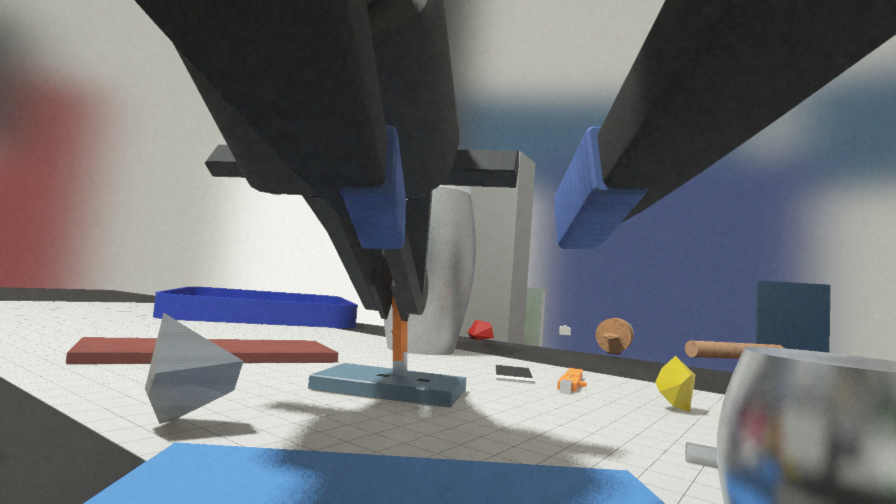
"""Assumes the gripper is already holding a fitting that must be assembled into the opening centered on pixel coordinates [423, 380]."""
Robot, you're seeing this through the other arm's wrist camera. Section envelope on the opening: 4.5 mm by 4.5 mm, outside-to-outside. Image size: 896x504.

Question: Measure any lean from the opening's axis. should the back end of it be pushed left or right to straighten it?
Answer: right
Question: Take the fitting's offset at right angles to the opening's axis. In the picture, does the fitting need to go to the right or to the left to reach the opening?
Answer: It needs to go to the right.
